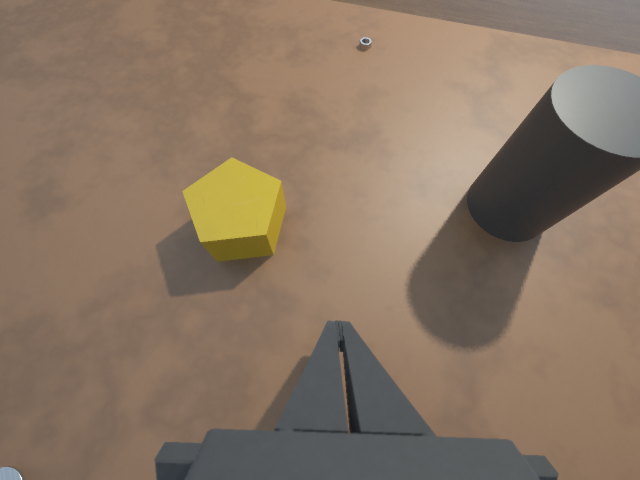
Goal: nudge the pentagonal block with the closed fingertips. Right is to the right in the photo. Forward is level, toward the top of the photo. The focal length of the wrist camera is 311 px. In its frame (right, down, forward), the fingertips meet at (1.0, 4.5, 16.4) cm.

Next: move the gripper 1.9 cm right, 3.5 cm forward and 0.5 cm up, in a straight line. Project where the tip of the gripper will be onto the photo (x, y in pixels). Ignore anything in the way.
(371, 258)

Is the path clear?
Yes.
